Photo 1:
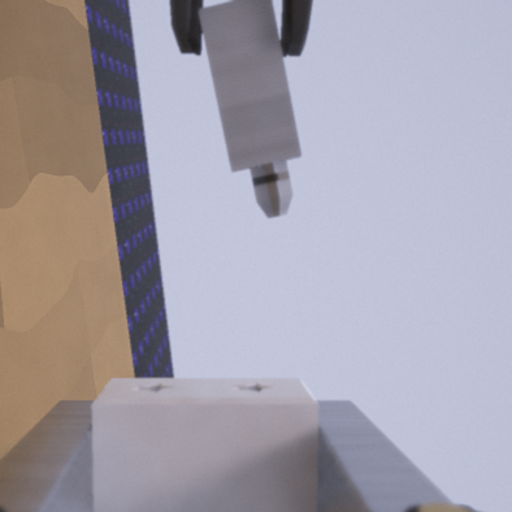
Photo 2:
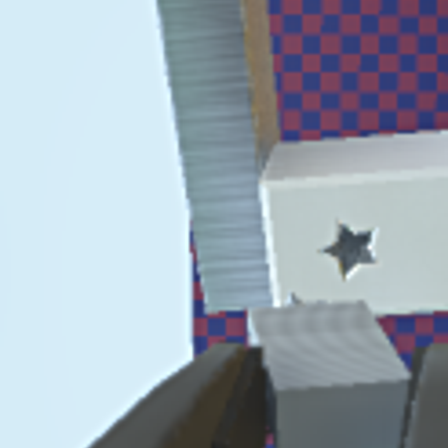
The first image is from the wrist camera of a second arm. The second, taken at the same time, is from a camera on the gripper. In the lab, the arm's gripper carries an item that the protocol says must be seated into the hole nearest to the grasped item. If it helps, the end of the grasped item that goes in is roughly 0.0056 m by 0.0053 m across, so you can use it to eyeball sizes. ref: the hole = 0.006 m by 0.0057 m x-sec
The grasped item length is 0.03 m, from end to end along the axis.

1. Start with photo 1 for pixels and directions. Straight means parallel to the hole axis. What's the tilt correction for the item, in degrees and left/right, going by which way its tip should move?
12° left
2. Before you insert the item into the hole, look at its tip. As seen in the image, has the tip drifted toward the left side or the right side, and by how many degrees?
The right side, 12 degrees
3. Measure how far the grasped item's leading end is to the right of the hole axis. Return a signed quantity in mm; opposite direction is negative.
3.6
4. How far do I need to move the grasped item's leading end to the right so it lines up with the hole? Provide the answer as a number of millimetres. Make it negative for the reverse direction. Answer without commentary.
-3.6
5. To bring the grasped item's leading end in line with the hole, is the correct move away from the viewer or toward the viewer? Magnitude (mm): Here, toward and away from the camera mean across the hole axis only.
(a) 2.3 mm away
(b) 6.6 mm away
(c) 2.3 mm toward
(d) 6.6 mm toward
a
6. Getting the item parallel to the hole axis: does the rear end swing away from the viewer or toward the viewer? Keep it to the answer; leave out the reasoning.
Away
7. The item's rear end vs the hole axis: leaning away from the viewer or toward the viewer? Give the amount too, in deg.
Toward, 4 degrees
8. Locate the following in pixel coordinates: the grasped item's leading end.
(276, 216)
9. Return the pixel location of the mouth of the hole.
(250, 387)
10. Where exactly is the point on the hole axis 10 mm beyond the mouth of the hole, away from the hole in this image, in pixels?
(251, 321)
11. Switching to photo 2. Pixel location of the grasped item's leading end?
(296, 312)
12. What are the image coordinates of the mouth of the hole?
(351, 250)
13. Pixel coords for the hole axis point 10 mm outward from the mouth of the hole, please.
(346, 280)
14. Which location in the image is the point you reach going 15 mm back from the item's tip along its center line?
(318, 361)
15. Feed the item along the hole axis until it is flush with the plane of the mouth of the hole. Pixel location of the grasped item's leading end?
(317, 229)
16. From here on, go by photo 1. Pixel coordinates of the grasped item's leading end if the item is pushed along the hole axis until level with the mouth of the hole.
(274, 390)
